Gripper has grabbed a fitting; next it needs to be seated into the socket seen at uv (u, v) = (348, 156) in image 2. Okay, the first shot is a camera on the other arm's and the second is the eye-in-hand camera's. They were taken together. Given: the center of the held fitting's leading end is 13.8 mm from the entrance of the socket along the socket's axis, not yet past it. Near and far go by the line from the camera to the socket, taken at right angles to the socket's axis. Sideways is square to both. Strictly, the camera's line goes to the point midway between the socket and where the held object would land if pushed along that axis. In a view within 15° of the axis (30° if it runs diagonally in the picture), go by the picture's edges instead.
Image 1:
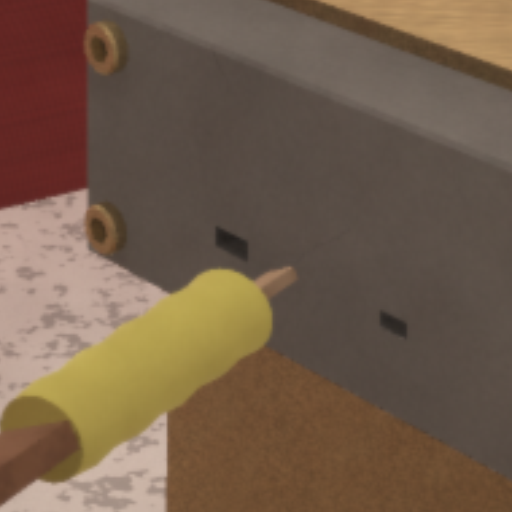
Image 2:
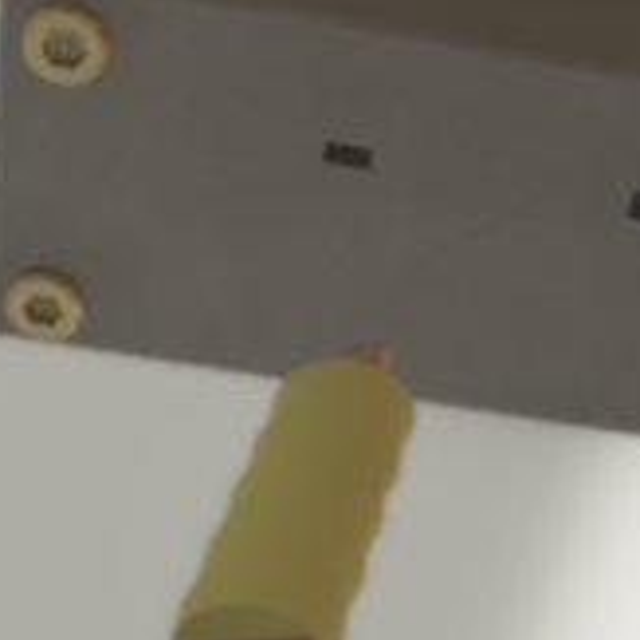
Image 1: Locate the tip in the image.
(283, 274)
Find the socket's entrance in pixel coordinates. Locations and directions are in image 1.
(392, 325)
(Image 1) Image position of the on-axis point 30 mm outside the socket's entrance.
(188, 411)
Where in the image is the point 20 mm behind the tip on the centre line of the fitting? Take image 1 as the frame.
(168, 353)
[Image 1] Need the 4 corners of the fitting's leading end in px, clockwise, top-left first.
(268, 271), (293, 266), (298, 278), (273, 283)
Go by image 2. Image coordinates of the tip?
(368, 349)
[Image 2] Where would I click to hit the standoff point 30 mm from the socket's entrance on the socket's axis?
(343, 373)
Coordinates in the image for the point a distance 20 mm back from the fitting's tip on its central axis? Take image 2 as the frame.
(314, 489)
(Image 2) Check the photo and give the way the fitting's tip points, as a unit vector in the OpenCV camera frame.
[0.22, -0.60, 0.77]
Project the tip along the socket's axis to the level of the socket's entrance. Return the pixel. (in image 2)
(368, 255)
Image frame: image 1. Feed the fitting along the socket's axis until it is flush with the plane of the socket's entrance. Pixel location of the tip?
(374, 240)
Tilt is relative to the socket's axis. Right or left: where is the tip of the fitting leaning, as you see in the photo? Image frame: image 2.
right
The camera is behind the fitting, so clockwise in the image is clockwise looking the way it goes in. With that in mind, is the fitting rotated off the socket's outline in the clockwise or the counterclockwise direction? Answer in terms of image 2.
It's rotated off in the counterclockwise direction.
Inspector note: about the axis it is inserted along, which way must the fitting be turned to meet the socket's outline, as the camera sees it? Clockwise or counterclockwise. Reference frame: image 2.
clockwise
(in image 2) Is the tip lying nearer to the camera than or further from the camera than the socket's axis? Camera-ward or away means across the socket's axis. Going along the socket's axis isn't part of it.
further
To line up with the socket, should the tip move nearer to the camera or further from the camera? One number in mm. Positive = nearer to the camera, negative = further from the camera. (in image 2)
10
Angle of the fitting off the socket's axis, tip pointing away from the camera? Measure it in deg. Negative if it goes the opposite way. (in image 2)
5
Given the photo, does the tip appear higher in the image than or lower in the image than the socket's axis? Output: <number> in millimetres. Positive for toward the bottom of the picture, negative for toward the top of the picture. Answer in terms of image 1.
-9
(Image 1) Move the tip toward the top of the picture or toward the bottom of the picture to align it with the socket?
down
